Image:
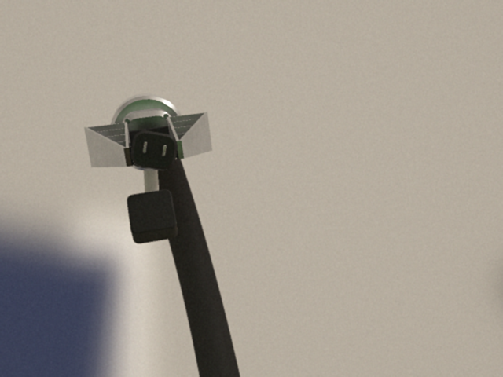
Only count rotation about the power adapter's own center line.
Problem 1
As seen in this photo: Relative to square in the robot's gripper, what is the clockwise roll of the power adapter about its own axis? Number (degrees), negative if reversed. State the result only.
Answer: 17.6
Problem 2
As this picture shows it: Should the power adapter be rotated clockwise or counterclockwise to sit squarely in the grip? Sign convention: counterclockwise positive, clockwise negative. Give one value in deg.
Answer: 17.6
